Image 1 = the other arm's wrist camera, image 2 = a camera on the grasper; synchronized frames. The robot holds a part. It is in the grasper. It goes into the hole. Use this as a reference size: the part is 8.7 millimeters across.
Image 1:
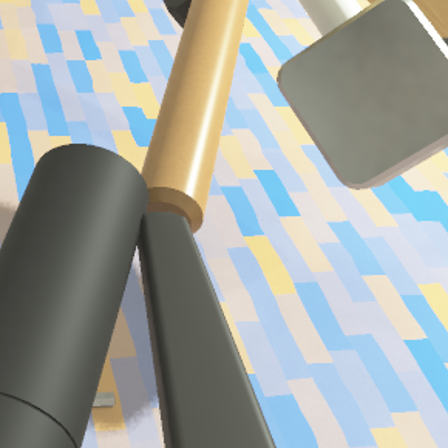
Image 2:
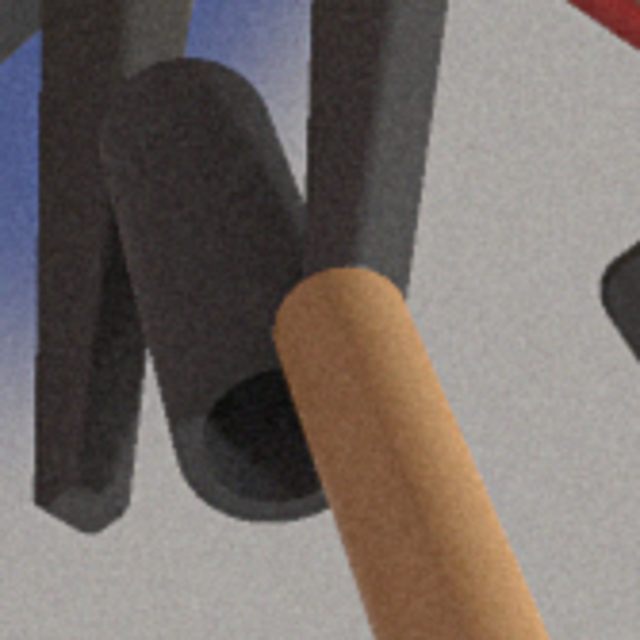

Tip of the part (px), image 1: (165, 220)
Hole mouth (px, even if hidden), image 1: (90, 188)
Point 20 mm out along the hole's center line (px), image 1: (125, 87)
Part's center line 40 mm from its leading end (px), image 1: (212, 33)
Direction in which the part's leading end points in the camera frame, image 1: [-0.29, 0.62, -0.73]
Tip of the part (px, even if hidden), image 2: (338, 318)
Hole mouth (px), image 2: (281, 436)
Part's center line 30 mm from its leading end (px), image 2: (445, 597)
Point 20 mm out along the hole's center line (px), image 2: (339, 619)
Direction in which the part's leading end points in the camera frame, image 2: [-0.27, -0.61, 0.74]
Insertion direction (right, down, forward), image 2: [-0.27, -0.61, 0.74]
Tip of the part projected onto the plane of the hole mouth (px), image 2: (336, 314)
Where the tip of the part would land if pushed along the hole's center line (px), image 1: (164, 223)

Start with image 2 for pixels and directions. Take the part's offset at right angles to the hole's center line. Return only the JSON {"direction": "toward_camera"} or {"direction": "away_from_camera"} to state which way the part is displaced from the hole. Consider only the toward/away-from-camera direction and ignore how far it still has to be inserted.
{"direction": "toward_camera"}

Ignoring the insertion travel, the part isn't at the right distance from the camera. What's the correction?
Move it farther from the camera.

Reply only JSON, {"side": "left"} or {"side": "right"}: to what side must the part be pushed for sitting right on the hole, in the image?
{"side": "left"}

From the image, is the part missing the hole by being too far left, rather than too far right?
No

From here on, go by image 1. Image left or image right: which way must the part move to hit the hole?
Image left

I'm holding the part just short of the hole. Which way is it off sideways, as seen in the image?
Right.
